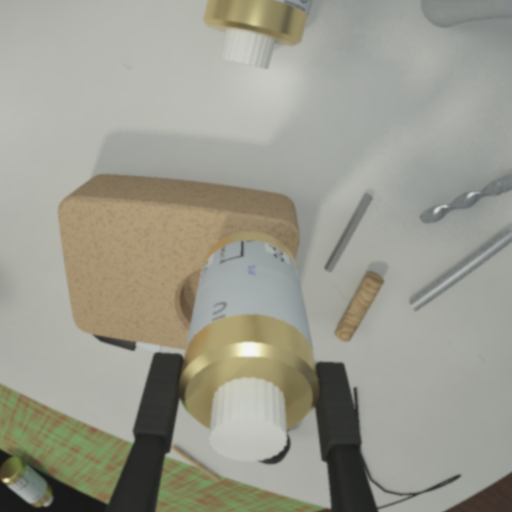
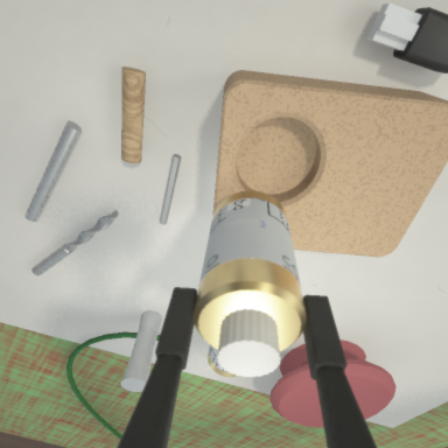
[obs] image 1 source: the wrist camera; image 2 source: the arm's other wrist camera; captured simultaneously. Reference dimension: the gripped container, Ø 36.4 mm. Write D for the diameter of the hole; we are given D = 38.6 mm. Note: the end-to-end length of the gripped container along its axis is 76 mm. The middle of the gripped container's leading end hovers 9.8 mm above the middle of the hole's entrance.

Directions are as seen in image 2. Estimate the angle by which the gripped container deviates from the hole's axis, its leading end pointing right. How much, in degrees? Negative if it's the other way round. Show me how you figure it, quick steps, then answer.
Leading end at [249, 224]
50 mm back along its center line: [249, 296]
If it were straight, that would be at [257, 296]
The difference has a component of 8.1 px left
At about 2.8 px/mm, that's 8.1 / 2.8 = 2.9 mm
Its back end leans asin(2.9 / 50) = 3° that way, so its leading end points right
Answer: +3

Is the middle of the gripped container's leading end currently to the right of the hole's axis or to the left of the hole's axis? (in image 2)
Left

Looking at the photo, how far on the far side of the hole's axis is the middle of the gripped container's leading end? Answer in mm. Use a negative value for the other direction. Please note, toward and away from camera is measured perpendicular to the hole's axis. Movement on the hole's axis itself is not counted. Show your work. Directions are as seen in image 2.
Image 2: leading end at [249, 224], hole at [278, 165]
Image 1: leading end at [249, 272], hole at [220, 307]
Let g be the gap along the axis, d the offset away from image 2's camera, and s the offset to the right in image 2
s ≈ -18.6 mm
In image 2 it looks 19.5 mm out along the axis: 0.37 g + 0.92 d + 0.16 s = 19.5
In image 1 it looks -15.6 mm out along the axis: 0.59 g - 0.73 d + 0.34 s = -15.6
Solving: g = 9.7 mm, d = 20.5 mm
Answer: +20.5
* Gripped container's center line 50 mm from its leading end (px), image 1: [249, 362]
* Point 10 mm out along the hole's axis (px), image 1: [217, 321]
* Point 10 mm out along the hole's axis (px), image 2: [281, 173]
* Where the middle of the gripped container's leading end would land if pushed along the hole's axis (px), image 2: [248, 214]
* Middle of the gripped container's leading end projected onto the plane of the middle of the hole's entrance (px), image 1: [250, 260]
